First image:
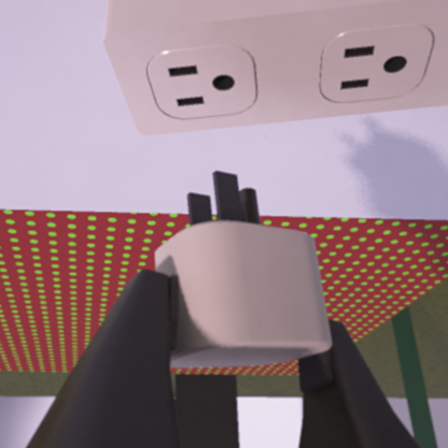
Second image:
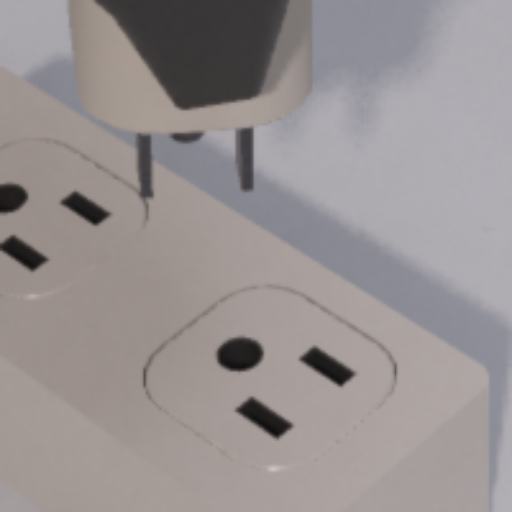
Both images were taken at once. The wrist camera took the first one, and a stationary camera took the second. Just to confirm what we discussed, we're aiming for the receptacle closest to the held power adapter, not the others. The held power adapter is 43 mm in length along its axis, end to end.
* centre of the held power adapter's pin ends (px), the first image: (228, 186)
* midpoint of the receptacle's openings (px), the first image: (203, 85)
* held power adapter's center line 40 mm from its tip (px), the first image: (246, 342)
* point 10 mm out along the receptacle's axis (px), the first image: (204, 111)
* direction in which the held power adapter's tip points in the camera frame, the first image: [-0.11, -0.94, 0.33]
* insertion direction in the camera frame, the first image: [-0.05, -0.89, 0.46]
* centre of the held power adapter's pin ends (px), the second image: (191, 160)
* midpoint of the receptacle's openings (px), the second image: (269, 374)
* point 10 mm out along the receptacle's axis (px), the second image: (264, 324)
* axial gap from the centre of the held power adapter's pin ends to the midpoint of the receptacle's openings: 40 mm
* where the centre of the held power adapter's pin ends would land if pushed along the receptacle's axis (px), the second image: (215, 372)
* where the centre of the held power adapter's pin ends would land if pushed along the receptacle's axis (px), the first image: (222, 71)
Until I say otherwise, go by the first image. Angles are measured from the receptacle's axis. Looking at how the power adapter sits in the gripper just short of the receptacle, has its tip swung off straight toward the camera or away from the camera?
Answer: Its tip has swung 8° toward the camera.
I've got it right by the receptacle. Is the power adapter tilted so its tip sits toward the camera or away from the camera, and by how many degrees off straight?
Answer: Tip toward the camera, 8°
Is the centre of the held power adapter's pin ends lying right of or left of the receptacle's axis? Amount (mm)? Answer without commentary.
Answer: right, 6 mm
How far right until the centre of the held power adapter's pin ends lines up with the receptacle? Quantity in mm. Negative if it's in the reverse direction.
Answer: -6
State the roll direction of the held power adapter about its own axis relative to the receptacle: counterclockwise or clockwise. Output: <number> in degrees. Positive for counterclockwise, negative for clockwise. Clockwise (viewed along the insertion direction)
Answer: -38
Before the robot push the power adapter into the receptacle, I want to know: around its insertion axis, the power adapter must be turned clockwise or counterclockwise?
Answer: Counterclockwise
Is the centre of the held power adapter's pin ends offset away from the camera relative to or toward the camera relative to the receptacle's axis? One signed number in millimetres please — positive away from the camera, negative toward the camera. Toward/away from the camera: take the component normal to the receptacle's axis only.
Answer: -5
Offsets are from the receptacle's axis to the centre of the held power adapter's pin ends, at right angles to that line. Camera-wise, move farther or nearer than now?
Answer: Farther
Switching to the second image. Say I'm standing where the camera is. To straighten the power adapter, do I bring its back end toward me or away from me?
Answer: Toward
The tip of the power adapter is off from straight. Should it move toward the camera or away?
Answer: away
